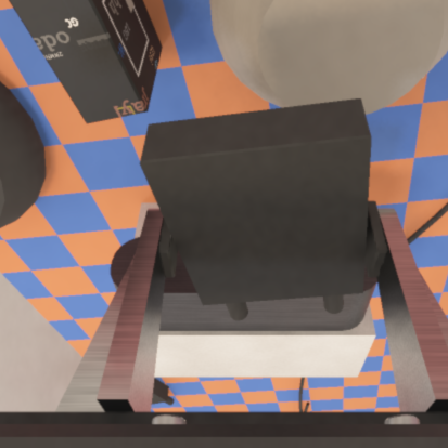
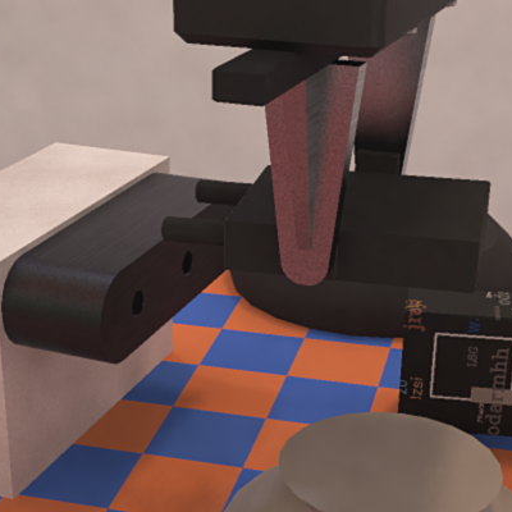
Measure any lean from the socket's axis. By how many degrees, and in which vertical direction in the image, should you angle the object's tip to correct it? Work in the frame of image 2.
3° up
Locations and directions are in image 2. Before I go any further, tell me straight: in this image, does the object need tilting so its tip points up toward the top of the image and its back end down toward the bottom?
Yes
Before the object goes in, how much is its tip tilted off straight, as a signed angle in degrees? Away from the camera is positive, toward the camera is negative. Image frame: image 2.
-8°
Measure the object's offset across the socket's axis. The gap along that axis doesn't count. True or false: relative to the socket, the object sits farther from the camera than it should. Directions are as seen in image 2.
False
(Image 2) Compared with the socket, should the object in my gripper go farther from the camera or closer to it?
It should go farther from the camera.
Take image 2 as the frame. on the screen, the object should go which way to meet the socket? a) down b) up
a
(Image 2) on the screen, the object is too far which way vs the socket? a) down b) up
b
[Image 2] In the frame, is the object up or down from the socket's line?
It's up from the line in the frame.
